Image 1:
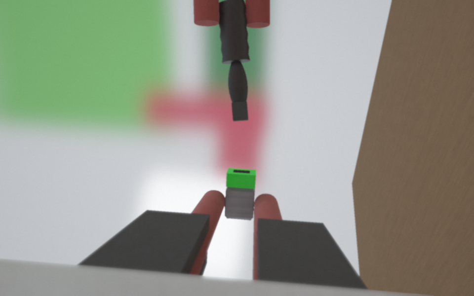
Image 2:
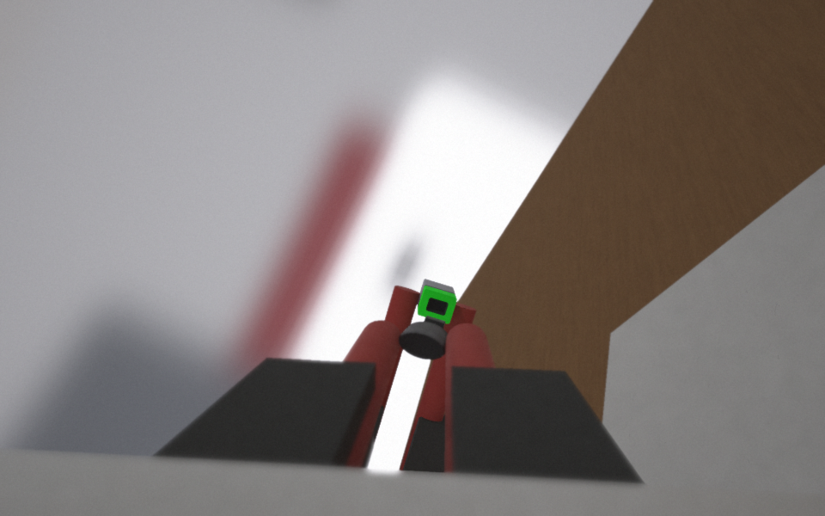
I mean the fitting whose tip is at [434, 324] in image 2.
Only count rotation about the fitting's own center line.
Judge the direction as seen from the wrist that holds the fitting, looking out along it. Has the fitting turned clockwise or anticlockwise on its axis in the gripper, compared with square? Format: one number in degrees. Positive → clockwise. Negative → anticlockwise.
15.0
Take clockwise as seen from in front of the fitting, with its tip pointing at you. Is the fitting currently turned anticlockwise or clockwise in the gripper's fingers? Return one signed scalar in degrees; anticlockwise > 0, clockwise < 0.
15.0
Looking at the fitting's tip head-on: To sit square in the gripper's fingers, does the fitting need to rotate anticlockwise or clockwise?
Clockwise
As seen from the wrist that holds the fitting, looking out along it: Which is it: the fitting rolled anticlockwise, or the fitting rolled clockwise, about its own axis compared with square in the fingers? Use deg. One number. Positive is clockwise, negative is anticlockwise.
15.0
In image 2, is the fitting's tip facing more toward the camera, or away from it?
Away
